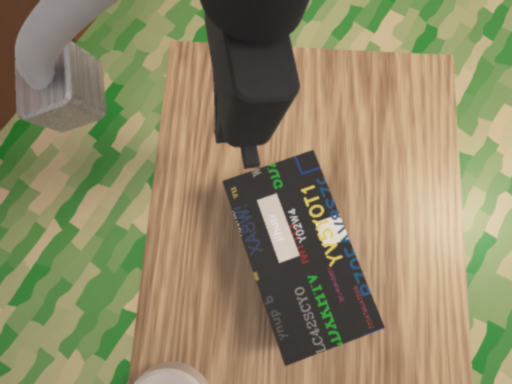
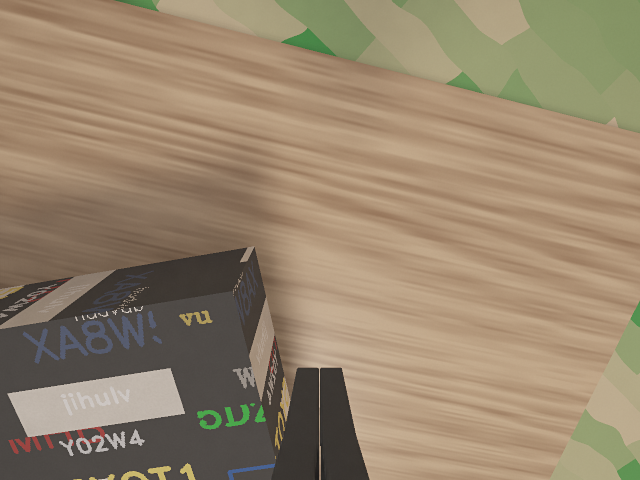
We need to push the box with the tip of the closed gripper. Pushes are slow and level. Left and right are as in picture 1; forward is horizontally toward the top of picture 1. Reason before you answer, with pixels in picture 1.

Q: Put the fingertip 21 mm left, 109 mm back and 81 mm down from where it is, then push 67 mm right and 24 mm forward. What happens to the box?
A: Center of mass: (296, 250)
Path: (212, 259) to (273, 237)
Looking along the push, its line passes 20 mm left of the center of mass.
Pushing on the left turns it clockwise.
Answer: It slides, and turns clockwise by about 15° (seen from above).
